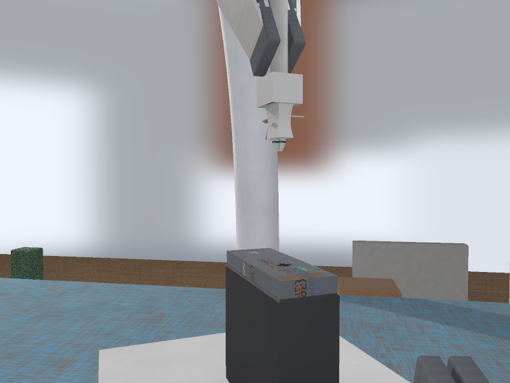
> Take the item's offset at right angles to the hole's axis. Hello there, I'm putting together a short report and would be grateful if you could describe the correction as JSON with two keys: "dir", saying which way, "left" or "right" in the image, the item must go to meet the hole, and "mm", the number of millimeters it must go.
{"dir": "right", "mm": 2.2}

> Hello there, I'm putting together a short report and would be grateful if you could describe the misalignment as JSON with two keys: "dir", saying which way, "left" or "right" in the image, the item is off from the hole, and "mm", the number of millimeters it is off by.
{"dir": "left", "mm": 2.2}
